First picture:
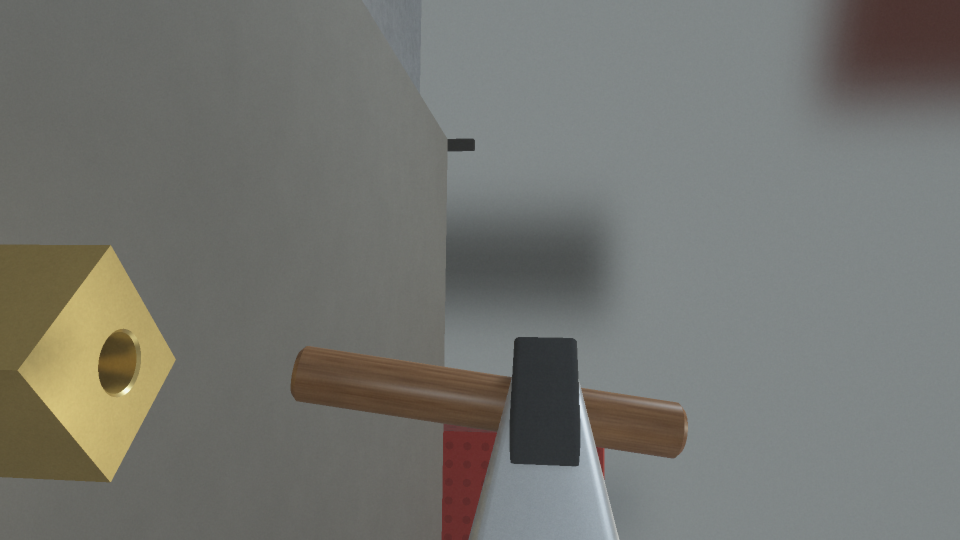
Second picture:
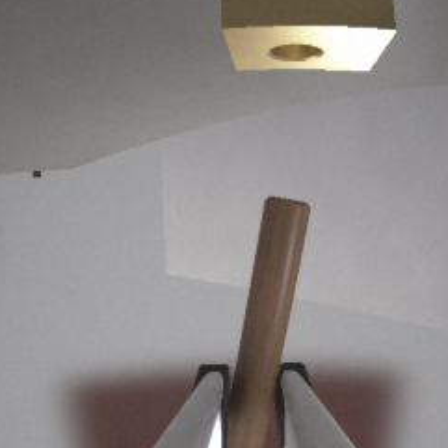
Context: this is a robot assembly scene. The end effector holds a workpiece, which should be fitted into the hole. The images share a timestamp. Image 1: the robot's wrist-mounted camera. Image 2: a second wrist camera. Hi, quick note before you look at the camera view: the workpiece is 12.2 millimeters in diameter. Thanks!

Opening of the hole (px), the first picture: (120, 362)
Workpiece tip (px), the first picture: (297, 372)
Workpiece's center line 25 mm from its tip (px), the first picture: (409, 389)
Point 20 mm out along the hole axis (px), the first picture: (206, 365)
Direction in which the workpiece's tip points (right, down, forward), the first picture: [-0.99, -0.15, -0.01]
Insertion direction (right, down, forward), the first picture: [-0.99, -0.01, 0.11]
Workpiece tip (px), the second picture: (288, 199)
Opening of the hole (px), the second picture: (295, 53)
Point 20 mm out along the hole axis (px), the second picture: (298, 124)
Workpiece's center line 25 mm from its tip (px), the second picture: (271, 291)
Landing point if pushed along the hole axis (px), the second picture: (284, 54)
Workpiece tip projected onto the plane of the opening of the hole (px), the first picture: (128, 367)
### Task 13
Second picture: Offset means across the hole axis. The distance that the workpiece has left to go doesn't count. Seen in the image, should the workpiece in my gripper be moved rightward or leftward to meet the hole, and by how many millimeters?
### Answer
Rightward, 3.1 mm
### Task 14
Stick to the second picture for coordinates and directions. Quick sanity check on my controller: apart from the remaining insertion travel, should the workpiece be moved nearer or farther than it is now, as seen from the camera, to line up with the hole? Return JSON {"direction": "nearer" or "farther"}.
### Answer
{"direction": "nearer"}
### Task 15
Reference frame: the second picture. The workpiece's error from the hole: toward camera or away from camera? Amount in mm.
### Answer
Away from camera, 0.9 mm.
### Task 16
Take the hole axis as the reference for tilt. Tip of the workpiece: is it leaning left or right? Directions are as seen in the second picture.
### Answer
Right.
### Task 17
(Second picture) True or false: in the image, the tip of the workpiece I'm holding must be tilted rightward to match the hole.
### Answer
False
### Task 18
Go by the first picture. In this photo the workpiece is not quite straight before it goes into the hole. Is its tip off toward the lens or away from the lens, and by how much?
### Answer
Toward the lens, 8°
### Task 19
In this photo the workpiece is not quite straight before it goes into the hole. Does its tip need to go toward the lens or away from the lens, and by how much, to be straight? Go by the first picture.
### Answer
Away from the lens, 8°
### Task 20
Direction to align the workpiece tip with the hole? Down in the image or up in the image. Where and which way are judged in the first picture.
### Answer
Up
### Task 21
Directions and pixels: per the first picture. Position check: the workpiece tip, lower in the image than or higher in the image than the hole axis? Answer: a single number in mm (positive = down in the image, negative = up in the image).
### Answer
+1.1
